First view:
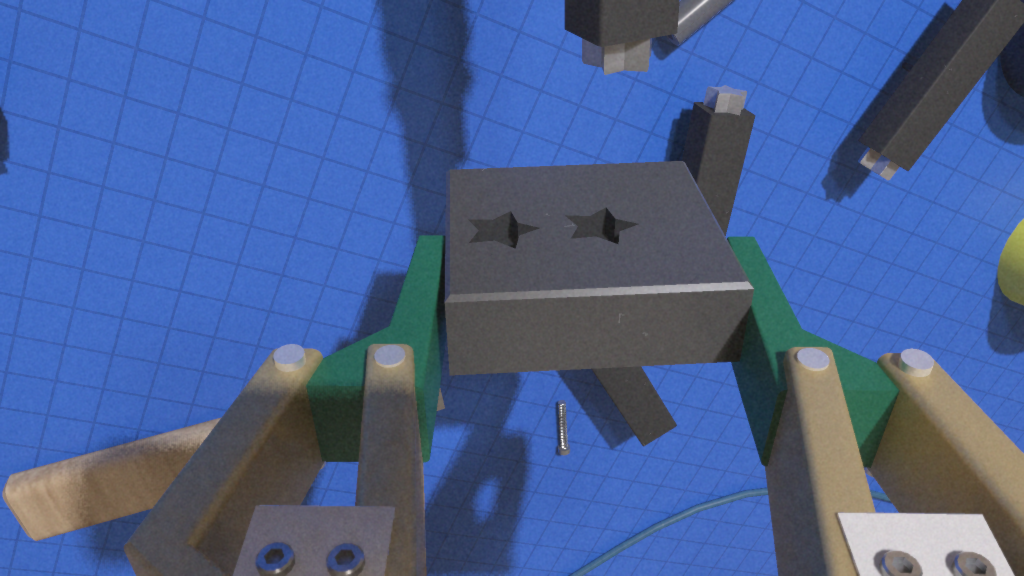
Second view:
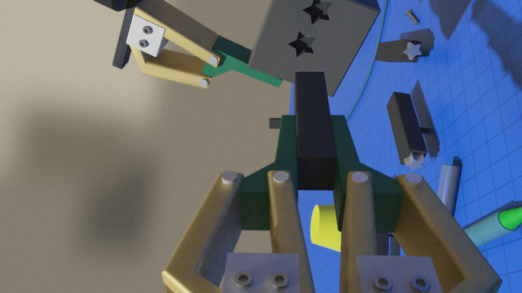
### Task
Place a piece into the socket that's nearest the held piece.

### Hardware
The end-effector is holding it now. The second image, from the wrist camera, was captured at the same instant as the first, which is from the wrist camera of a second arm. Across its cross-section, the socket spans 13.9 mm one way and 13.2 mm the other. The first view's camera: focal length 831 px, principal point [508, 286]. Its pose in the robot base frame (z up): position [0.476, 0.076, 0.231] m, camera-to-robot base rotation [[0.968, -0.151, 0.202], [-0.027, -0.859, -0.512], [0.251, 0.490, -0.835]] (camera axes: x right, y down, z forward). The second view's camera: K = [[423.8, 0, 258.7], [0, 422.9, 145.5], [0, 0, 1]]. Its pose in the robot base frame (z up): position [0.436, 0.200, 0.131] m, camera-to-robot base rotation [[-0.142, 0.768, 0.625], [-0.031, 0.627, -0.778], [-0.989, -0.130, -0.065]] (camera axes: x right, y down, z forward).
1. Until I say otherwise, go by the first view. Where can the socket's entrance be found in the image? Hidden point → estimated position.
[599, 225]

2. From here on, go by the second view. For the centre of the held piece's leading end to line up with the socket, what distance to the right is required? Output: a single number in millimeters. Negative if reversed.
-2.4

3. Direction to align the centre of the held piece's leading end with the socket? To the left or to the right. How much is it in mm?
2.4 mm left

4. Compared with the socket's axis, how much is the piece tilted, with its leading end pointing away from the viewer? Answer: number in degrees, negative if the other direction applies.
1

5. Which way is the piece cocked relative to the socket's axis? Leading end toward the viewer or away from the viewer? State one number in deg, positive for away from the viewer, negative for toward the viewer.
1

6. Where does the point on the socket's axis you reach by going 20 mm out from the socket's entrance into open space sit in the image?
[302, 64]

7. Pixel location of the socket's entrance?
[302, 44]

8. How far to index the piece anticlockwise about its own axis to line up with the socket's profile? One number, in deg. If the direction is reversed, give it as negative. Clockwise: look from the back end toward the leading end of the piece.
-21

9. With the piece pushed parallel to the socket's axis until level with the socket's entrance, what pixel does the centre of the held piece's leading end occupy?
[307, 51]

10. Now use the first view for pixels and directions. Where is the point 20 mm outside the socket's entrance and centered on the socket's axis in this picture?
[605, 122]

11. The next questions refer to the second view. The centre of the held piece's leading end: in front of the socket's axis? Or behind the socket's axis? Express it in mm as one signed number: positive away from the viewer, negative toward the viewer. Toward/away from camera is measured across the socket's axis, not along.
3.7

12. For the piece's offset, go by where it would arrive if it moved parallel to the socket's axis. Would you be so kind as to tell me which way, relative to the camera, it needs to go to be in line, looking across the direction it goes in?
Toward the camera

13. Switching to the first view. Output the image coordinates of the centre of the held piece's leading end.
[619, 64]

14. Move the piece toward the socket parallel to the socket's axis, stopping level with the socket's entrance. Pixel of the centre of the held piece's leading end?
[609, 215]

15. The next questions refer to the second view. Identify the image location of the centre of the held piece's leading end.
[308, 80]

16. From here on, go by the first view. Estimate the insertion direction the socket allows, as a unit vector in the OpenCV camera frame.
[0.01, 0.83, 0.55]

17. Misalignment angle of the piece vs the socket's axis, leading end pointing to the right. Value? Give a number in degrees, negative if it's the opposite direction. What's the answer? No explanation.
2
